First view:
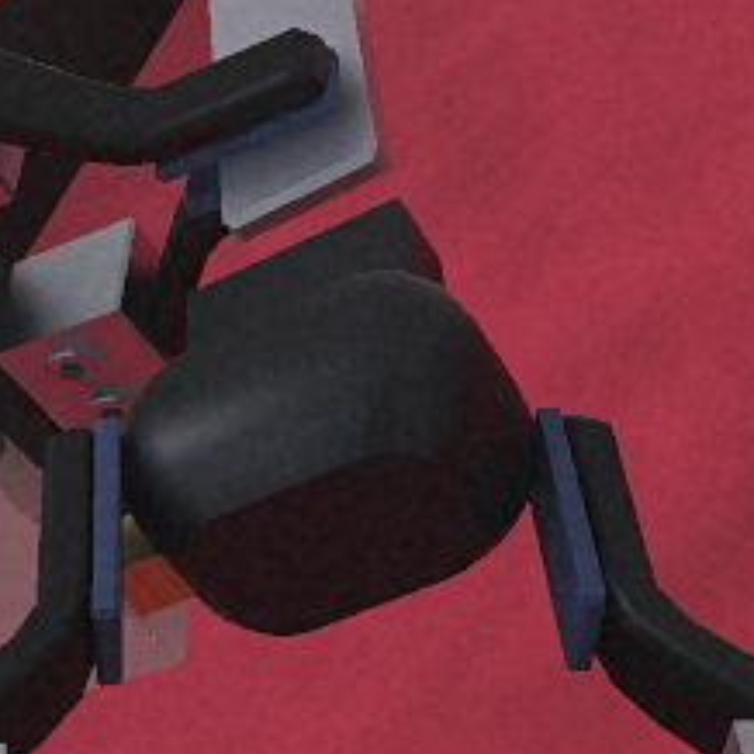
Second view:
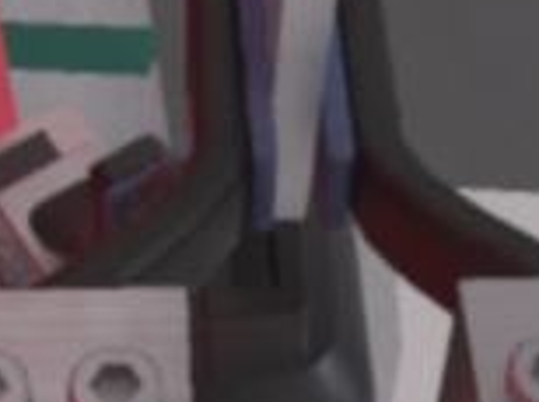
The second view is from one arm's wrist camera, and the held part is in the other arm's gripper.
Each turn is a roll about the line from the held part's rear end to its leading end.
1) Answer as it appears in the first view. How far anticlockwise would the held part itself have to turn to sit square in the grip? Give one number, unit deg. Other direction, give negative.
-30.3
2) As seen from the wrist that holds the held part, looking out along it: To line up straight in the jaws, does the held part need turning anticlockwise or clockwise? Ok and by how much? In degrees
Clockwise, 30.3 degrees
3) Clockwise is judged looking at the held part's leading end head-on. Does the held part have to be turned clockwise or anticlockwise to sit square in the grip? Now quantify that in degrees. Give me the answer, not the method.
Anticlockwise, 30.3 degrees
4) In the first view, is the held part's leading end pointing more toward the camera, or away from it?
Away
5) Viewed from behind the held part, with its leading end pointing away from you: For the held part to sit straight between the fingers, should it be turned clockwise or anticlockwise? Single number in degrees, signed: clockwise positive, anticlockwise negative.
30.3
